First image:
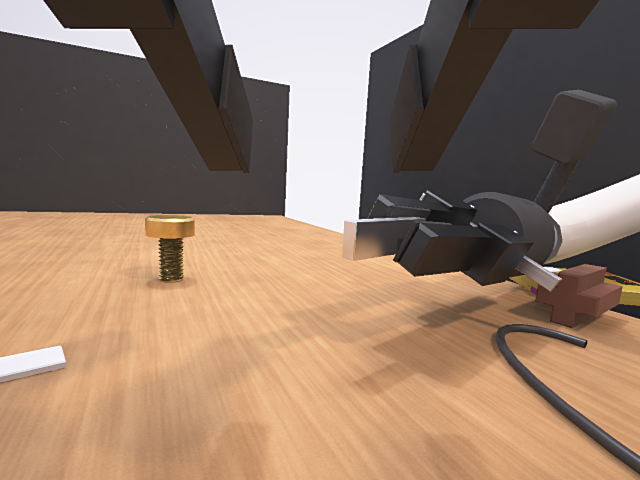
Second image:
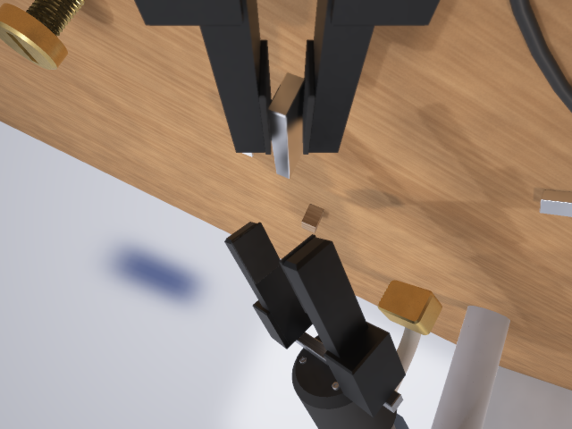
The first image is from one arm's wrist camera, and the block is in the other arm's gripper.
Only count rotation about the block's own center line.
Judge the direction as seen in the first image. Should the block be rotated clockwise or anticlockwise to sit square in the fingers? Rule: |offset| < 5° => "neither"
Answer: clockwise
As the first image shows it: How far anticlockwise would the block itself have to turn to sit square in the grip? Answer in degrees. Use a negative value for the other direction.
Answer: -24
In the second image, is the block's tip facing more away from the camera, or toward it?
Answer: away
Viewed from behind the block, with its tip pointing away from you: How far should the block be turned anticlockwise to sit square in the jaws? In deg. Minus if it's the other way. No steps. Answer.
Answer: 24
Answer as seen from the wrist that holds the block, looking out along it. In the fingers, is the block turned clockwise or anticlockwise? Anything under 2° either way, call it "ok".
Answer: clockwise
